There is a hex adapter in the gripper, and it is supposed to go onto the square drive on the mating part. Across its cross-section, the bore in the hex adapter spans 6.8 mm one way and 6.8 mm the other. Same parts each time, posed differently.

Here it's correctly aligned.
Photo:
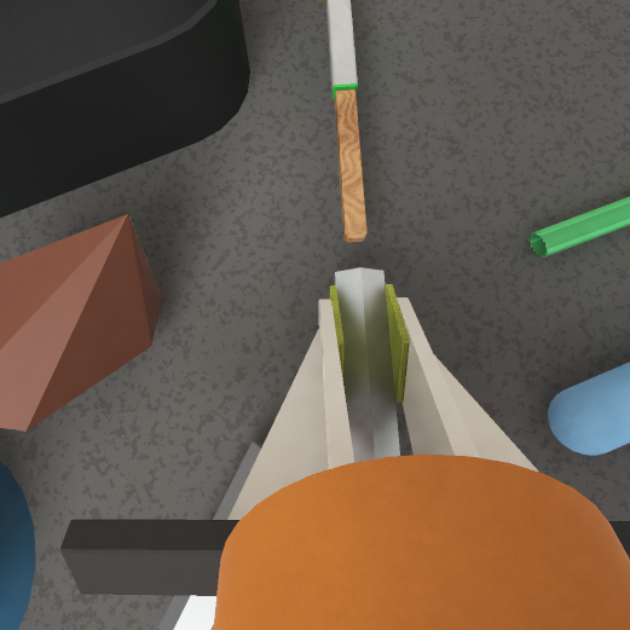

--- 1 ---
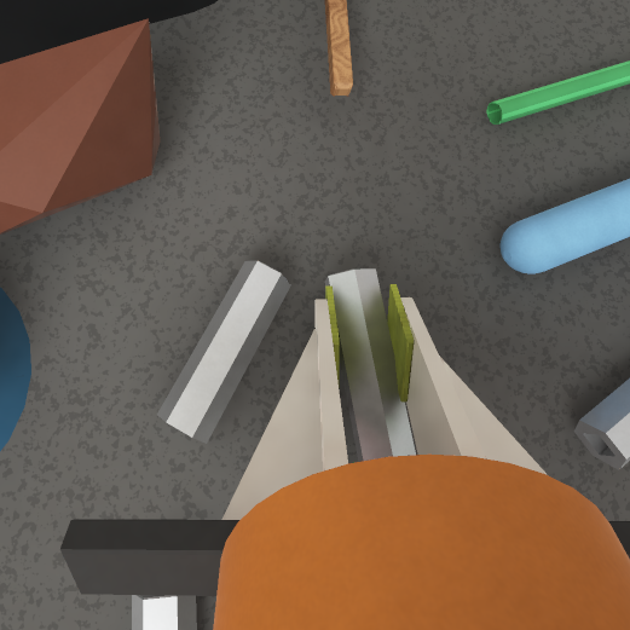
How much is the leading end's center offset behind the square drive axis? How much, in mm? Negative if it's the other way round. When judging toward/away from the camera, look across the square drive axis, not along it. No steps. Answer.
-0.9
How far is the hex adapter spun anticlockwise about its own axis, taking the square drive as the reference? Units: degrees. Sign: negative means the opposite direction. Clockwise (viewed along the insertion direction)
3
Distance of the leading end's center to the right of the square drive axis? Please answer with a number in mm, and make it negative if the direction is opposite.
-1.5

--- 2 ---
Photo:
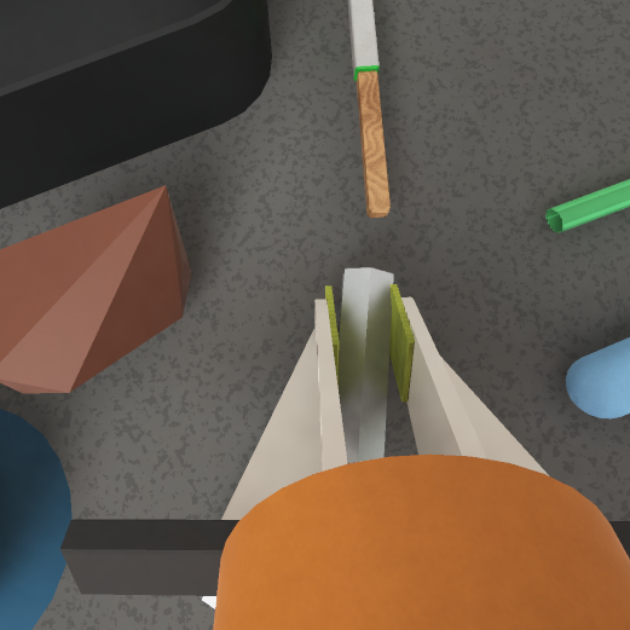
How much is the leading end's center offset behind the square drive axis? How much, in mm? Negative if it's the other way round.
-4.1
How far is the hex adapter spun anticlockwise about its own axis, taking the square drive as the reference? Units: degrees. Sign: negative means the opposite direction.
0
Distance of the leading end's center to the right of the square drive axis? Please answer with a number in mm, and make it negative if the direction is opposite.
-4.7

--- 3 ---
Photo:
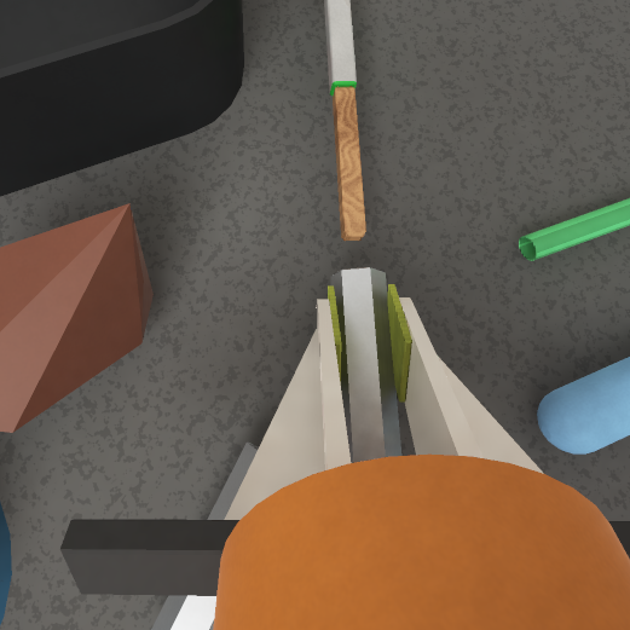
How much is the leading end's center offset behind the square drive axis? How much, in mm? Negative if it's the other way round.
1.5
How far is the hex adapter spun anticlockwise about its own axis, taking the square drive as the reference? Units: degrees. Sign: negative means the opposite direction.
-15
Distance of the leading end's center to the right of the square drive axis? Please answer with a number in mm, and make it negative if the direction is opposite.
0.3

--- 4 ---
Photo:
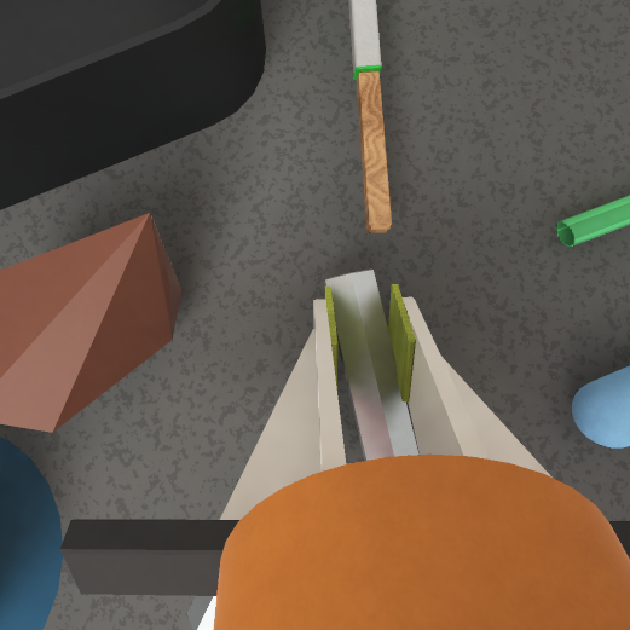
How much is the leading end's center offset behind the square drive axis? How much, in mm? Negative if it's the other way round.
0.1
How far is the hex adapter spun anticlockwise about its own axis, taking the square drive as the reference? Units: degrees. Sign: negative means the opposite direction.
0
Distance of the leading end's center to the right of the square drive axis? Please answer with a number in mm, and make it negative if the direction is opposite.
-9.6

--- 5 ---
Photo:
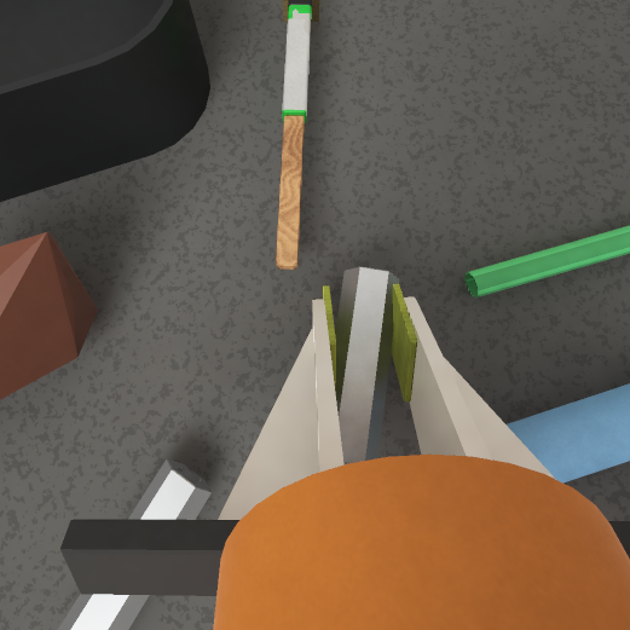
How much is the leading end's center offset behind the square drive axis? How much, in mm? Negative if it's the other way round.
-1.3
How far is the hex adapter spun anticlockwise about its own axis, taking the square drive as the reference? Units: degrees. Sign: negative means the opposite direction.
31
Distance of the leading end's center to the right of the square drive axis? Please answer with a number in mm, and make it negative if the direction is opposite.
24.6

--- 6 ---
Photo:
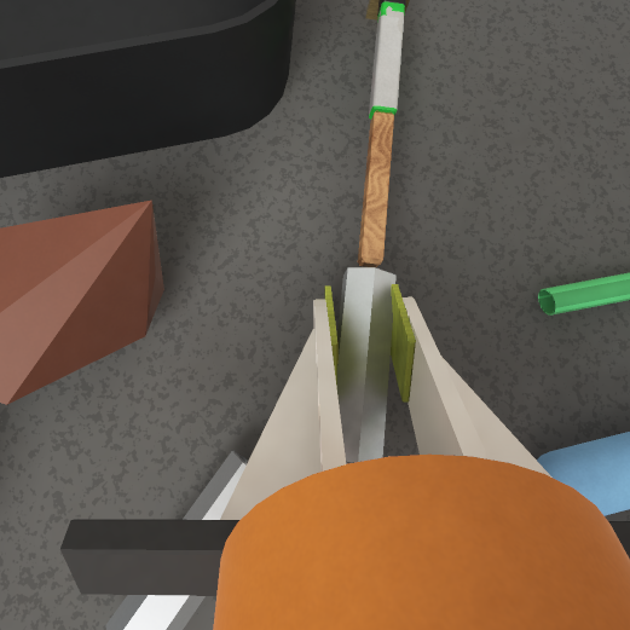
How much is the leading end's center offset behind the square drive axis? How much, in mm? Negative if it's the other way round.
0.0
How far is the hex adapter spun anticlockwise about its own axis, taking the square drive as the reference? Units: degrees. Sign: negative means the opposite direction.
0
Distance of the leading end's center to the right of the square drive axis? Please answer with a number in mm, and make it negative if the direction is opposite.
0.0
